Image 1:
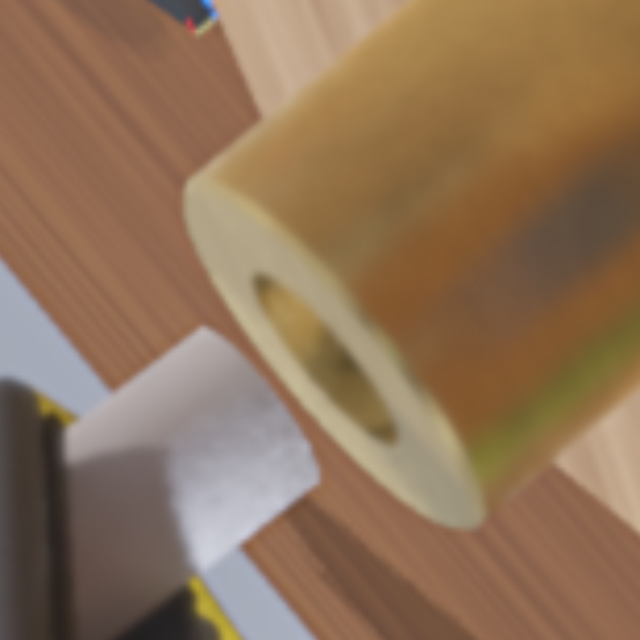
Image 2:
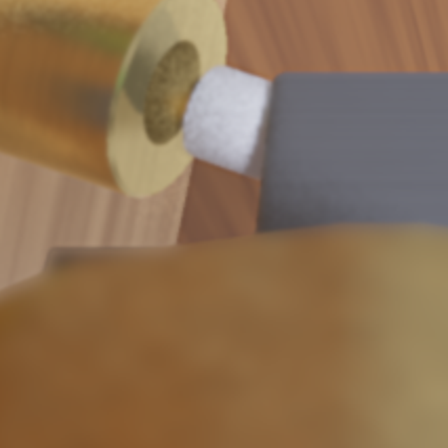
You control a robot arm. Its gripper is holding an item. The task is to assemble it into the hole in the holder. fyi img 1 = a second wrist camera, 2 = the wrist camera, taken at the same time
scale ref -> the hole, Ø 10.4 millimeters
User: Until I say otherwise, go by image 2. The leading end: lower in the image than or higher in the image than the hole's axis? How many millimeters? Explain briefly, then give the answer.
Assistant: Leading end at [207, 110], hole at [172, 92]
Gap along the axis ≈ 4.0 mm
Pushed straight in, it lands at [171, 99]
Its miss has a component of 6.8 px toward the bottom of the picture
Scale that way ≈ 10.64 px/mm
Offset = 6.8 / 10.64 = 0.6 mm
=> Lower, 0.6 mm
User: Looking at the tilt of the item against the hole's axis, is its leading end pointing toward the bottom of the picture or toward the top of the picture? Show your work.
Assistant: Leading end at [207, 110]
10 mm back along its center line: [302, 143]
If it were straight, that would be at [302, 139]
The difference has a component of 4.0 px toward the bottom of the picture
At about 10.96 px/mm, that's 4.0 / 10.96 = 0.4 mm
Its back end leans asin(0.4 / 10) = 2° that way, so its leading end points toward the top of the picture
=> Up
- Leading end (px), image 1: [257, 406]
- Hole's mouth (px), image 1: [324, 359]
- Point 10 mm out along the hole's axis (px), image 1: [161, 496]
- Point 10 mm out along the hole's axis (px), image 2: [266, 121]
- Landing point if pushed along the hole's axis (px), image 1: [322, 352]
